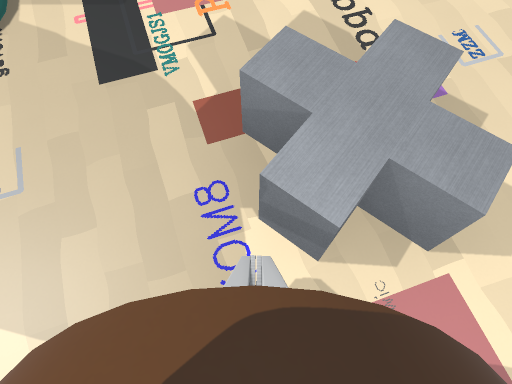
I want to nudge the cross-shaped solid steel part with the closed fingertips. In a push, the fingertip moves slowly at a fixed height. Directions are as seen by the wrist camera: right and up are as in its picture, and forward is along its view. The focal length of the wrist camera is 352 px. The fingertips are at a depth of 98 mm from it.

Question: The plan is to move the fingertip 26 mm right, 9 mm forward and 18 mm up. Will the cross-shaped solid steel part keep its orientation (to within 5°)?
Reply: No.
